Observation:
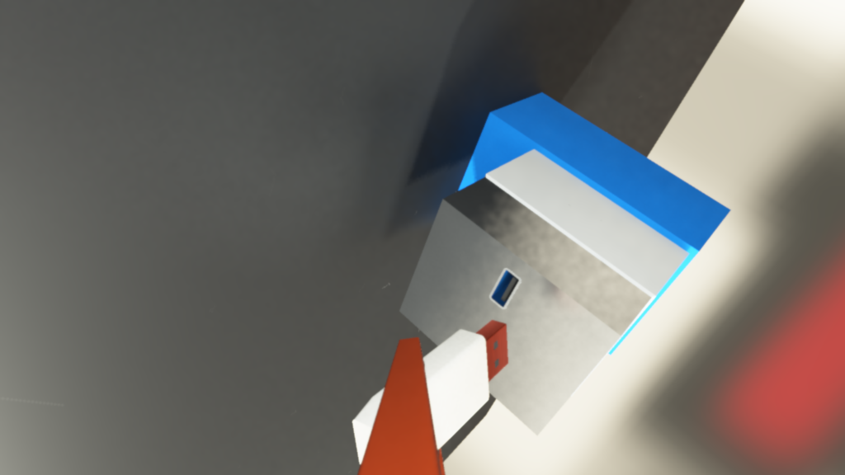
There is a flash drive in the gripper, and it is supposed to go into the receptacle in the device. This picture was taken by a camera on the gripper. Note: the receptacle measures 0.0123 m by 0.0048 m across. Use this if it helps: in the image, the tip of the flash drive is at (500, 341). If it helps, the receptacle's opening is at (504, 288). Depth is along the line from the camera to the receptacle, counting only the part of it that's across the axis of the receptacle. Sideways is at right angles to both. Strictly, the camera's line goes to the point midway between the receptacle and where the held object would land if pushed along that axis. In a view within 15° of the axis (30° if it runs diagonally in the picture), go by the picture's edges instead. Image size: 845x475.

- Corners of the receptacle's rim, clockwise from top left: (506, 269), (519, 279), (503, 307), (490, 297)
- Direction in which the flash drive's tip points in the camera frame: [0.62, -0.33, 0.71]
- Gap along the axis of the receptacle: 1.6 cm
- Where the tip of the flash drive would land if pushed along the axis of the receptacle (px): (532, 312)
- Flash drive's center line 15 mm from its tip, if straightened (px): (466, 372)

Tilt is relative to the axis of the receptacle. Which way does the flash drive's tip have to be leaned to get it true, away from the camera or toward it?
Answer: Toward

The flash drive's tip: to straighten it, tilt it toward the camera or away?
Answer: Toward, by 3°.

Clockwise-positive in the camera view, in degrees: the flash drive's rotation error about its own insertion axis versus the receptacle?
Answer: -30°

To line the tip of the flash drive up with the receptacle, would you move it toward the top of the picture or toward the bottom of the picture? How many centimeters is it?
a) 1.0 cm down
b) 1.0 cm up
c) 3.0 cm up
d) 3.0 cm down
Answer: b

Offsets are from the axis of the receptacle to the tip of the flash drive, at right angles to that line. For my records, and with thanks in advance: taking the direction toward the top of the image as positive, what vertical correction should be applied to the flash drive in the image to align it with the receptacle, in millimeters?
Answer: +10 mm

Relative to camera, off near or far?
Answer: Near
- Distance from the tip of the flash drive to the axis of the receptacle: 1.0 cm
